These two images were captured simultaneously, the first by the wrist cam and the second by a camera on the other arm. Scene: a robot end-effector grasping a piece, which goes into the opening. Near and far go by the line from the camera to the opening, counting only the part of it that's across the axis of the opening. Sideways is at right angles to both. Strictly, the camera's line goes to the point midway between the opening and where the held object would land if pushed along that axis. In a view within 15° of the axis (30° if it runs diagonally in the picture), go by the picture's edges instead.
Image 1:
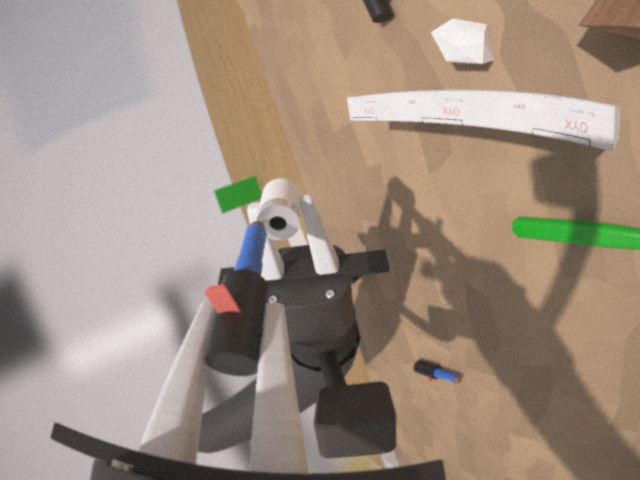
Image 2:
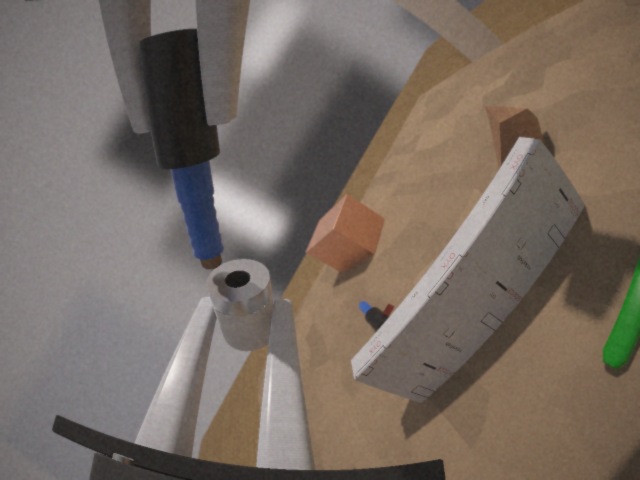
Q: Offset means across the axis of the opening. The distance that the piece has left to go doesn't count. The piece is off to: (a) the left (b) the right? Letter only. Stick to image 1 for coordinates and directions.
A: a

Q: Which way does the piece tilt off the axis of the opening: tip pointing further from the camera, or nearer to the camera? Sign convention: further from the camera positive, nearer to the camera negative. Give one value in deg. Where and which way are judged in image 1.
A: 0.0

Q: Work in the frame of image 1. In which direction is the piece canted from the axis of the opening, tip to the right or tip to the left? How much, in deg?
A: 0.0°
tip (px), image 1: [257, 226]
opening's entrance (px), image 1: [277, 223]
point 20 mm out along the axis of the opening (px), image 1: [273, 254]
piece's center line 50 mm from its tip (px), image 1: [238, 324]
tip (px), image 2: [212, 263]
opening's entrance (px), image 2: [237, 278]
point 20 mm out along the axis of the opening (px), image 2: [225, 220]
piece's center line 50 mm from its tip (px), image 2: [179, 93]
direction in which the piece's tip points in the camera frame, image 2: [0.00, 0.81, 0.58]
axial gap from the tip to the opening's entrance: 4 mm
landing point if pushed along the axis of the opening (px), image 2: [214, 272]
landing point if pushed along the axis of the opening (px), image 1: [258, 221]

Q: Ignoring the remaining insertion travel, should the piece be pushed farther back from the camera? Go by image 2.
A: No.

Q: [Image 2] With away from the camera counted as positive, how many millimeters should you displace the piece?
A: -6 mm
